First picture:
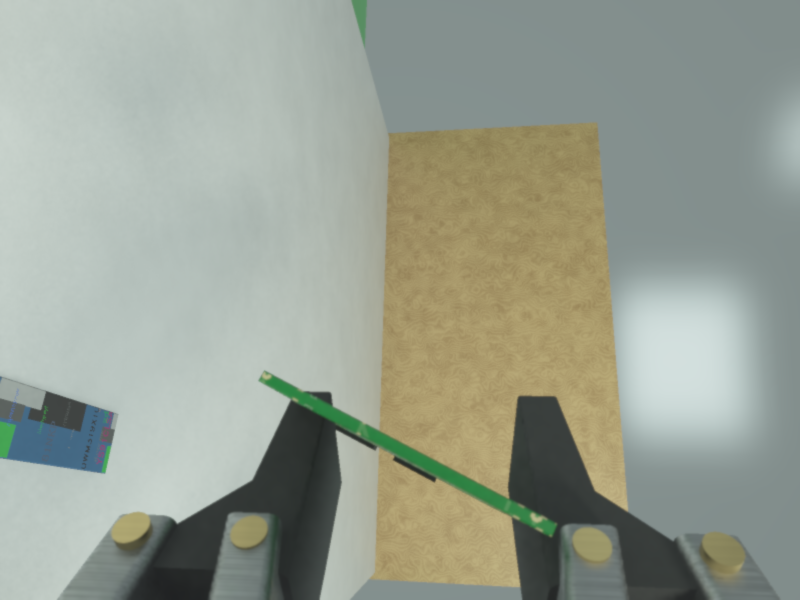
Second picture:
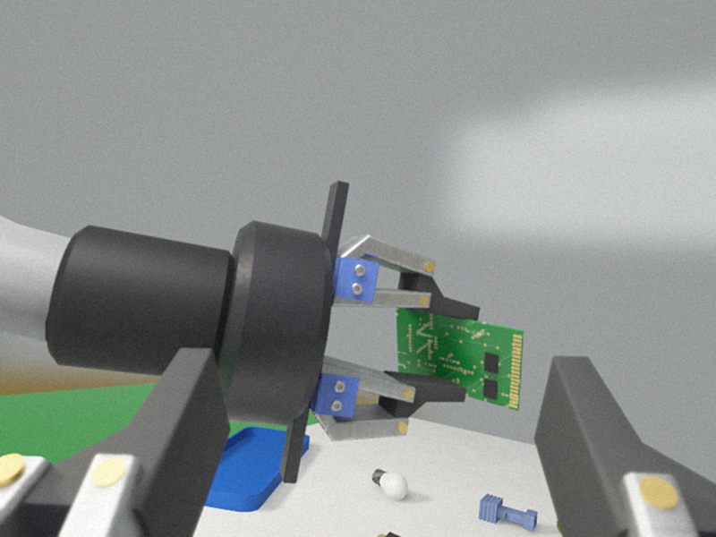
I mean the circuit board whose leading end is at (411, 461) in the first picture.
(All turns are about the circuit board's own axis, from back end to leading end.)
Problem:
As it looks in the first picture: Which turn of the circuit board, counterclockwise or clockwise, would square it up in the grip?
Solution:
Counterclockwise
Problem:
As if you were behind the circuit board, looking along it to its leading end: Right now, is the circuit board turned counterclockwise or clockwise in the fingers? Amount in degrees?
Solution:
Clockwise, 26°
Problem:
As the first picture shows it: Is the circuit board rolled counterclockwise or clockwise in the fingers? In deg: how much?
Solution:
Clockwise, 26°
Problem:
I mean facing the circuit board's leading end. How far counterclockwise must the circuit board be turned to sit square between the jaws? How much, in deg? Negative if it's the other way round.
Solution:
-26
